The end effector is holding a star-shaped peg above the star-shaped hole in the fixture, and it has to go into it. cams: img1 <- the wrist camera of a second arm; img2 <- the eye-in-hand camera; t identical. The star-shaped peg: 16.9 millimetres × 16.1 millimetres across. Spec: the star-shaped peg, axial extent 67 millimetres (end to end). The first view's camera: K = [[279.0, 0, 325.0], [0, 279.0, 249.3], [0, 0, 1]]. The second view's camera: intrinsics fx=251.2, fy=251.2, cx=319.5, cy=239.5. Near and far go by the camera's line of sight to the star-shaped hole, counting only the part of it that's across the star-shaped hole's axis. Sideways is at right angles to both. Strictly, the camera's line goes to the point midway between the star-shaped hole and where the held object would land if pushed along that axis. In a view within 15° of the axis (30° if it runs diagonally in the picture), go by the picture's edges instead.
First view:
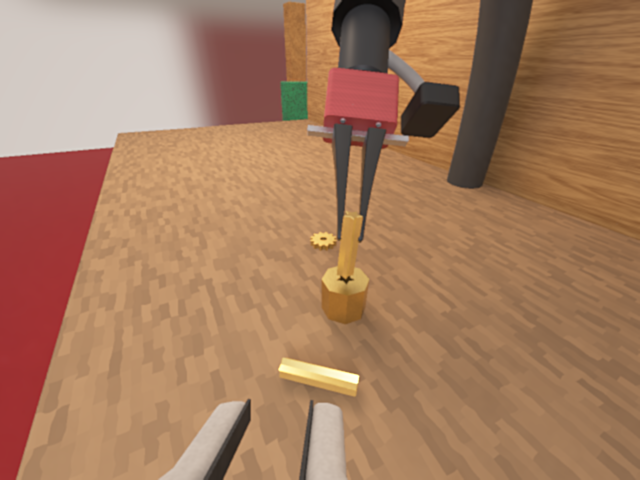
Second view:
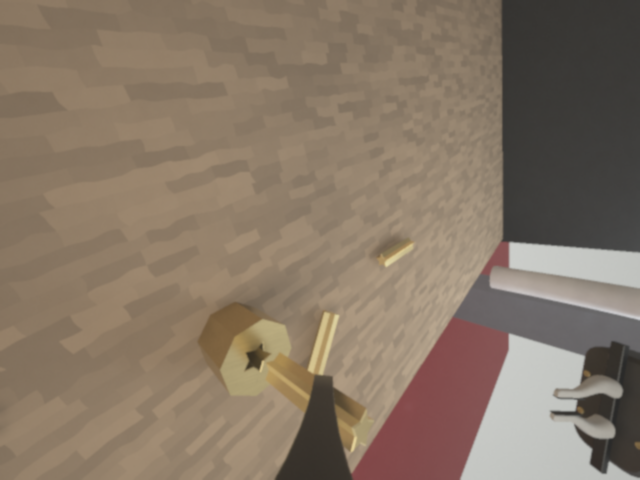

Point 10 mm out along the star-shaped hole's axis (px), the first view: (346, 270)
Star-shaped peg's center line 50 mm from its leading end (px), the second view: (334, 409)
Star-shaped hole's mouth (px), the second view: (257, 358)
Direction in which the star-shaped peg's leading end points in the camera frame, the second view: [-0.68, -0.04, 0.73]
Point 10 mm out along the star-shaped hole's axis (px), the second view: (265, 365)
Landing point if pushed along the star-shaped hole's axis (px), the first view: (343, 282)
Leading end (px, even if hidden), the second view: (275, 366)
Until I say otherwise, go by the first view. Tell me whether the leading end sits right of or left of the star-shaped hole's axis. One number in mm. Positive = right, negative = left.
-1
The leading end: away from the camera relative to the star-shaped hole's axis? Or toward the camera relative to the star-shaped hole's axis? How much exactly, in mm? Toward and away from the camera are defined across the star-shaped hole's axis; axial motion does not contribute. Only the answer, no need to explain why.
Toward, 7 mm
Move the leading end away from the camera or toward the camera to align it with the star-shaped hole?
Away
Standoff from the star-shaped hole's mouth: 11 mm
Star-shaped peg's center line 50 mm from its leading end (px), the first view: (350, 231)
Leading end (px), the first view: (344, 273)
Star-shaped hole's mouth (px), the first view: (345, 278)
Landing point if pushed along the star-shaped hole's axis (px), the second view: (266, 358)
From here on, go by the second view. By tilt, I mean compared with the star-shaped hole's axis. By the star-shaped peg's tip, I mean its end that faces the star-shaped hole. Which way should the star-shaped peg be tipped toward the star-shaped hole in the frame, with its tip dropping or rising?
rising
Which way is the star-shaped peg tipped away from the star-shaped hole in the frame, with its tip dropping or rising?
dropping
